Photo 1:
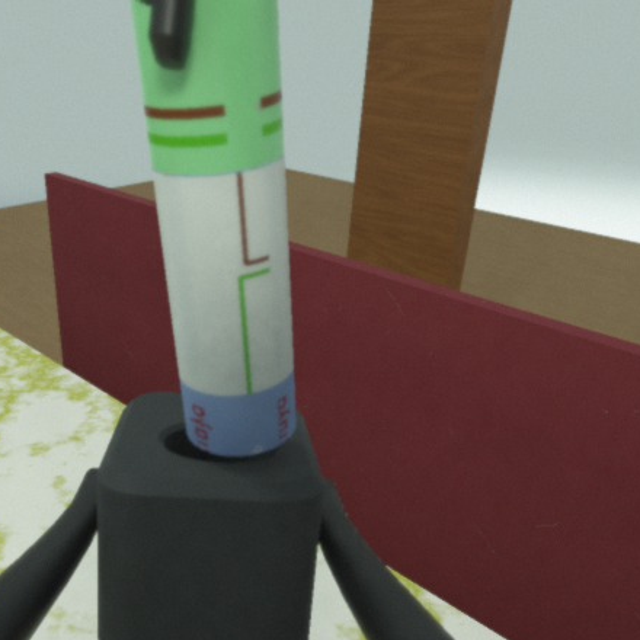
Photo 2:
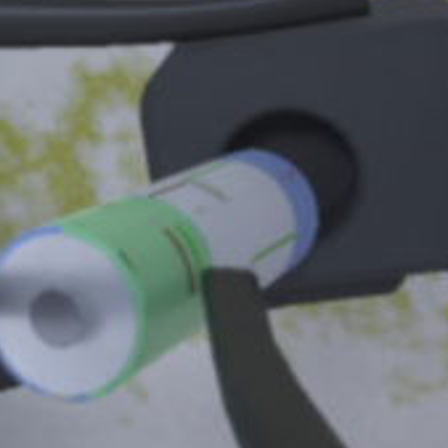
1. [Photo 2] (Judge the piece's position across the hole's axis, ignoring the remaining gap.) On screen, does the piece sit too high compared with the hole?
No

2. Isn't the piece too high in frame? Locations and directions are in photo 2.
No

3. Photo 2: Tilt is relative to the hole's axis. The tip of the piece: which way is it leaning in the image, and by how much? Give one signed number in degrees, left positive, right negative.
-14.4°

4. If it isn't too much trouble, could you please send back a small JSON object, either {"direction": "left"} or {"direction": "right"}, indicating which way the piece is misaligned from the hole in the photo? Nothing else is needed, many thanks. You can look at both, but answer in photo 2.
{"direction": "left"}

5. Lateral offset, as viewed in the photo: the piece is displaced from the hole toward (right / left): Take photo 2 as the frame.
Left

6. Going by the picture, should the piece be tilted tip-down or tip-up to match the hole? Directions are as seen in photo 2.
tip-up

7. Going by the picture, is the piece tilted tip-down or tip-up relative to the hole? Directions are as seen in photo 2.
tip-down

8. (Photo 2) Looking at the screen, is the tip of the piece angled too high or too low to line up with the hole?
Too low
